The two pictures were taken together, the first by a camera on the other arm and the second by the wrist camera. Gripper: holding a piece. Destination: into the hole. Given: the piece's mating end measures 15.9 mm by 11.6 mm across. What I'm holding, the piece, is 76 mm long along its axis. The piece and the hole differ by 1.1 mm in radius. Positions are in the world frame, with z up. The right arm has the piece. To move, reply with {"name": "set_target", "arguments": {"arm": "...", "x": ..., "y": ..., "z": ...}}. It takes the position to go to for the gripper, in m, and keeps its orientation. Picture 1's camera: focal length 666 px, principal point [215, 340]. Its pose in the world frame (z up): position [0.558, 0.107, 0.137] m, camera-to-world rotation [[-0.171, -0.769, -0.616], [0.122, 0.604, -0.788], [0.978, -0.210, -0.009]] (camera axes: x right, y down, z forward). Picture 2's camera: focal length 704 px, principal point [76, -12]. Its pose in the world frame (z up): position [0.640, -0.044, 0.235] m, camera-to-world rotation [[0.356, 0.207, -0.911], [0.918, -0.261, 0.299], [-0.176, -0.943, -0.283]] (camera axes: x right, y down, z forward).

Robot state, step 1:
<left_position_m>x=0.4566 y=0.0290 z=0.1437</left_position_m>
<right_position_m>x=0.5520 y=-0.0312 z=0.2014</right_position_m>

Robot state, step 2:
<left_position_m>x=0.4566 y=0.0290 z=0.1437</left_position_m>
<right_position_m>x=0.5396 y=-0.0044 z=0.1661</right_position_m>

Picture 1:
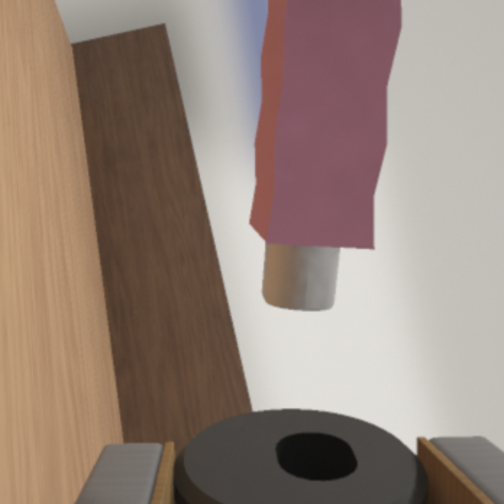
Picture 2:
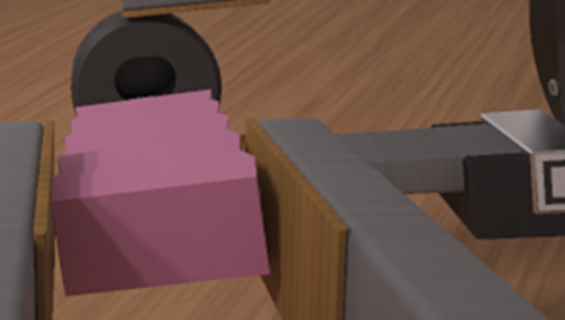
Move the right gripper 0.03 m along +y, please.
{"name": "set_target", "arguments": {"arm": "right", "x": 0.5396, "y": 0.0256, "z": 0.1661}}
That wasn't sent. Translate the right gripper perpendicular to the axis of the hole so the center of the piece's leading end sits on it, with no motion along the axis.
{"name": "set_target", "arguments": {"arm": "right", "x": 0.5400, "y": -0.0014, "z": 0.1694}}
